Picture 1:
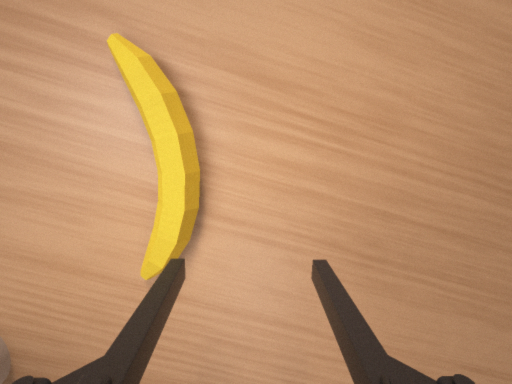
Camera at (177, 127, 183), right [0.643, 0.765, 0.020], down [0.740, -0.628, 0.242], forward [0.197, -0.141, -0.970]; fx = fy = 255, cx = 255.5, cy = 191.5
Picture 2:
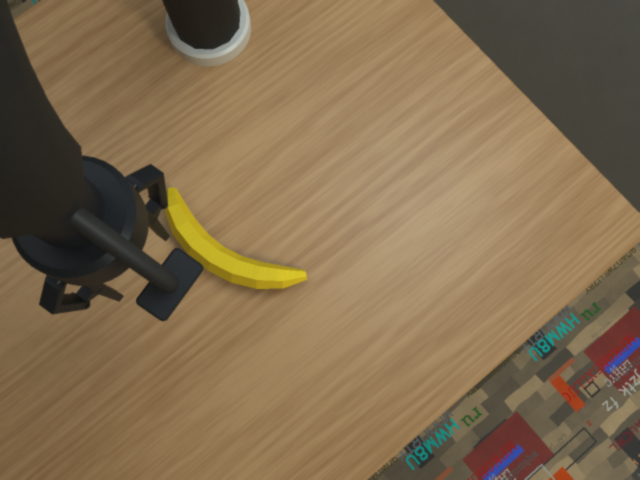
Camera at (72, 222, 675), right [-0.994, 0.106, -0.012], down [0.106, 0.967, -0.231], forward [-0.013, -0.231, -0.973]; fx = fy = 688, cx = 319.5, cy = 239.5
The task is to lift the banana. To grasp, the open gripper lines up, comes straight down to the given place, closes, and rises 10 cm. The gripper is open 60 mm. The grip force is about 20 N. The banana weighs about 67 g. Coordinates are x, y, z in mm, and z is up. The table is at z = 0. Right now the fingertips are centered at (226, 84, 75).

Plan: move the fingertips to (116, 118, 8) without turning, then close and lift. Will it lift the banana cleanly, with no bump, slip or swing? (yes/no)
no

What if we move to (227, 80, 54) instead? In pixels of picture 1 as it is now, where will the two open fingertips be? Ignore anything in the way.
(190, 255) and (298, 256)

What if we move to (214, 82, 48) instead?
(178, 231) and (284, 232)

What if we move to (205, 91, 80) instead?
(159, 232) and (298, 233)

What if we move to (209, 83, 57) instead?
(169, 230) and (283, 232)
